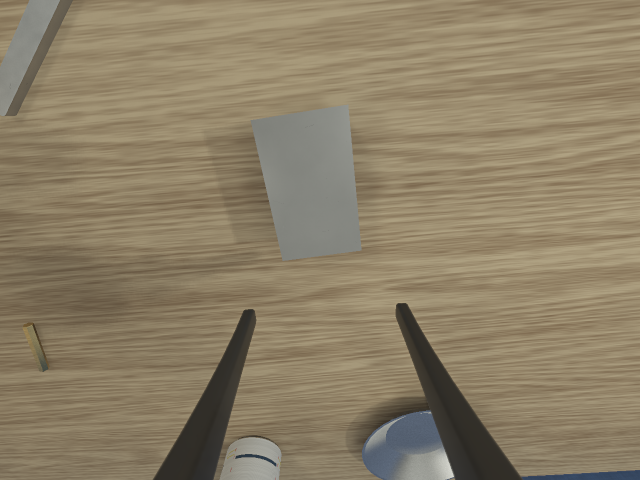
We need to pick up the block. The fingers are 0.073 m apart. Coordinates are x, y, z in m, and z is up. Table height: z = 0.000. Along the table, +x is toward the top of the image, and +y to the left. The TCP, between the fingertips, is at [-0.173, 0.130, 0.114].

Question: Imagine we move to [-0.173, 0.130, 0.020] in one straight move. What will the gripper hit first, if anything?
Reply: Nothing

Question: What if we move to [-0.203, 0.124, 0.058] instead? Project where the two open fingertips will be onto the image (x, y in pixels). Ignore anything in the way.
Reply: [282, 297] and [379, 294]

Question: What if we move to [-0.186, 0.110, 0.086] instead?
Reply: [297, 302] and [412, 297]
